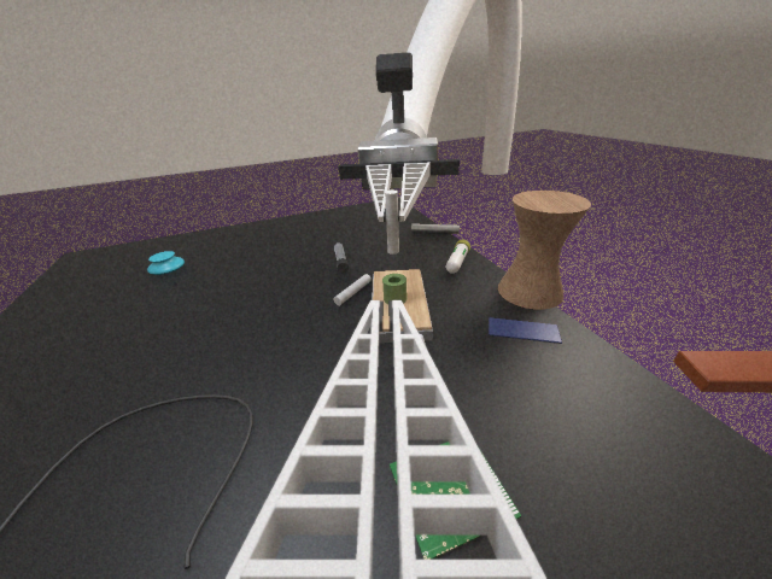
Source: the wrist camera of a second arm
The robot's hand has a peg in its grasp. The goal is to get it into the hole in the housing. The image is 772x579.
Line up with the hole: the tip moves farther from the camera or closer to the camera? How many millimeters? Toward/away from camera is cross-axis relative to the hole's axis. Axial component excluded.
Unclear from this view: somewhere between 3.0 mm closer and 7.0 mm farther. I'd look again from closer, or from another side.
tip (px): (393, 251)
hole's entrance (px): (394, 279)
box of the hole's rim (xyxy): [388, 276, 400, 282]
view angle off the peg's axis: 63.9°
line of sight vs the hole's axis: 58.9°
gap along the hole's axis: 30.5 mm
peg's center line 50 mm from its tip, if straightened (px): (391, 198)
